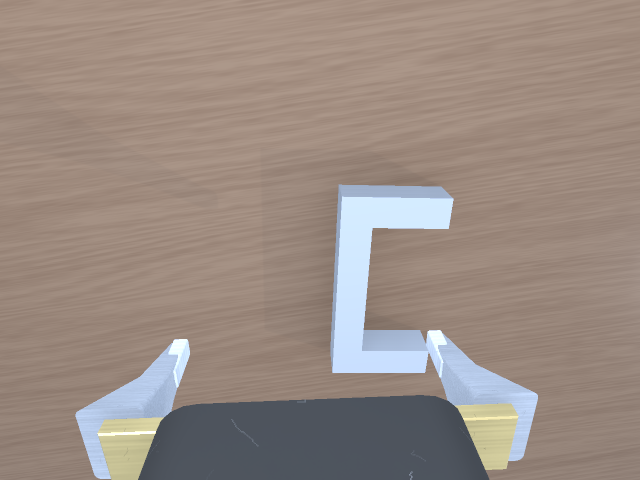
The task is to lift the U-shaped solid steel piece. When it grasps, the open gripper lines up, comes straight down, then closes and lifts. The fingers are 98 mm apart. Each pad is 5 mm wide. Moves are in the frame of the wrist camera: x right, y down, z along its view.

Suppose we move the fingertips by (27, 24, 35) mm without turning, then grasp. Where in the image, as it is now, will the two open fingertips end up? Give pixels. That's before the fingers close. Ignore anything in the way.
(266, 377) and (464, 370)

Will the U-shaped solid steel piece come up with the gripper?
No

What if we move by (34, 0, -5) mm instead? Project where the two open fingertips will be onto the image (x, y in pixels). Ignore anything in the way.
(271, 349) and (514, 341)

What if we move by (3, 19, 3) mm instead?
(199, 390) and (431, 381)

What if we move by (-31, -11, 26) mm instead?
(141, 309) and (348, 302)
